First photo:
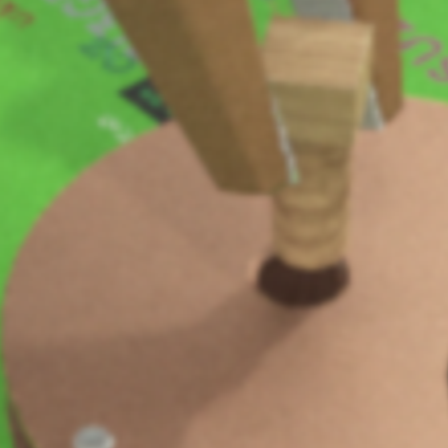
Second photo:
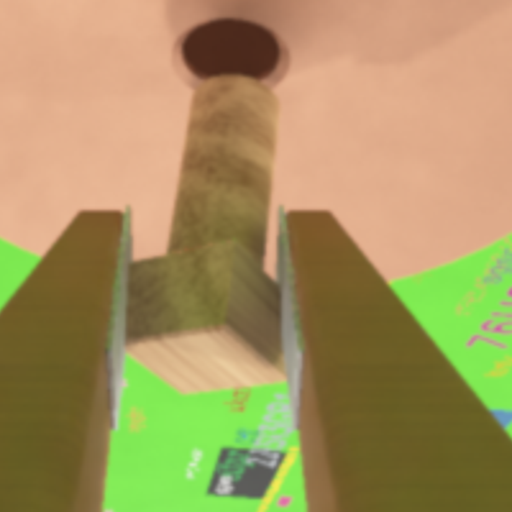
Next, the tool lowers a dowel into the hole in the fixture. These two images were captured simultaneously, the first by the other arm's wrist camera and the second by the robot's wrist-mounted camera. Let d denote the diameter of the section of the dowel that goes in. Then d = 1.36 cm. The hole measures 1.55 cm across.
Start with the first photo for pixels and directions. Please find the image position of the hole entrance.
(299, 273)
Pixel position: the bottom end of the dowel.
(310, 240)
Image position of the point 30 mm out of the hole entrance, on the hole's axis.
(307, 142)
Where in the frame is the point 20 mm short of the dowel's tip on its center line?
(311, 156)
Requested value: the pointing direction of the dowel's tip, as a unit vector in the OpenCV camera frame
[0.09, 0.72, 0.68]
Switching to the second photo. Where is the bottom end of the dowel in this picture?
(235, 105)
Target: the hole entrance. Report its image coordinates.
(230, 60)
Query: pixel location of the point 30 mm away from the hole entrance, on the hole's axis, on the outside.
(221, 225)
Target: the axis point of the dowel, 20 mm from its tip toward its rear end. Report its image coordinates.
(221, 216)
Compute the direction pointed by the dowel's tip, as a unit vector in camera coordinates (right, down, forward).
[0.12, -0.86, 0.50]
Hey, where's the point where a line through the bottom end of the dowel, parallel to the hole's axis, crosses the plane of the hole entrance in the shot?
(237, 66)
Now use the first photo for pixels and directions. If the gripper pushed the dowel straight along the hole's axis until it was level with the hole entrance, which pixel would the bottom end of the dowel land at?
(308, 272)
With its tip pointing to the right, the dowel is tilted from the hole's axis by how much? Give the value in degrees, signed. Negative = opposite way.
2
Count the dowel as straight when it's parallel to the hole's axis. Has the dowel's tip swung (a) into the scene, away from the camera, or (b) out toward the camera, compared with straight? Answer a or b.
a
